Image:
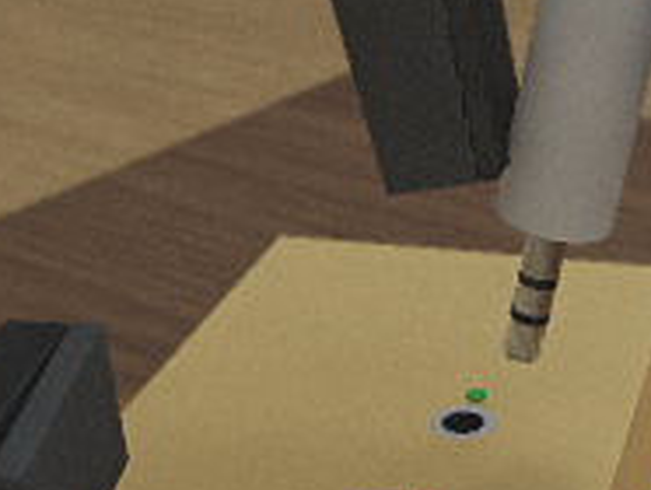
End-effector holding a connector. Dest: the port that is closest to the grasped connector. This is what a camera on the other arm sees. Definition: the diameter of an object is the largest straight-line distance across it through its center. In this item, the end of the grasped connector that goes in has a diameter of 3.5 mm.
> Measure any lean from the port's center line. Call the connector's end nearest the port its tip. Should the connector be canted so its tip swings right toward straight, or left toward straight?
Right

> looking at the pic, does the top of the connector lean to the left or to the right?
right

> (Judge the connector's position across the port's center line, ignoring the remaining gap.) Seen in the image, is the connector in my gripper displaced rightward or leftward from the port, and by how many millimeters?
Rightward, 5.2 mm

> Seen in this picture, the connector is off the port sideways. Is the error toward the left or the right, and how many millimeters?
Toward the right, 5.2 mm

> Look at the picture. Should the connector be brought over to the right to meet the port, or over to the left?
left
